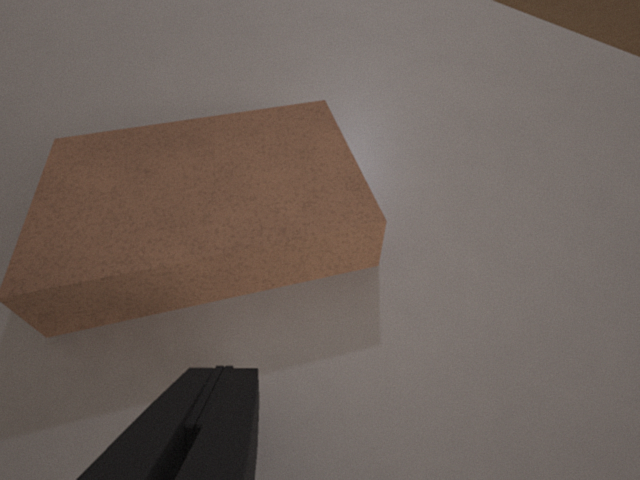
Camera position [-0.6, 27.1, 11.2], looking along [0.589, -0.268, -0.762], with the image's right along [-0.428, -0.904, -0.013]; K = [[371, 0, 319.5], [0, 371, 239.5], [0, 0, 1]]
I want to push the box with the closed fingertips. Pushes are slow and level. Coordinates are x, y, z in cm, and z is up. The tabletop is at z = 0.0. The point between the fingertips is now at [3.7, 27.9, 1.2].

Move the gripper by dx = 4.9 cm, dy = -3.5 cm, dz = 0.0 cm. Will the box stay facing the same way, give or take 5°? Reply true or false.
false

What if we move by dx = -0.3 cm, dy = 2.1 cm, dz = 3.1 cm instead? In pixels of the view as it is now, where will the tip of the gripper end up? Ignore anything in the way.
[84, 385]

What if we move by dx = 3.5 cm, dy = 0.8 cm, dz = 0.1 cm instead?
[169, 292]
